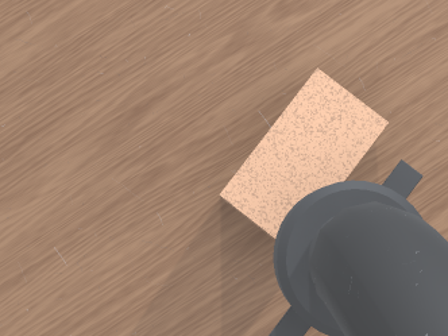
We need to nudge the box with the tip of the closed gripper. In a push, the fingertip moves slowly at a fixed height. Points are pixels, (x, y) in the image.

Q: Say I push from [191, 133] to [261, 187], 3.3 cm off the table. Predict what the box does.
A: It slides, and turns counterclockwise by about 10° (seen from above).
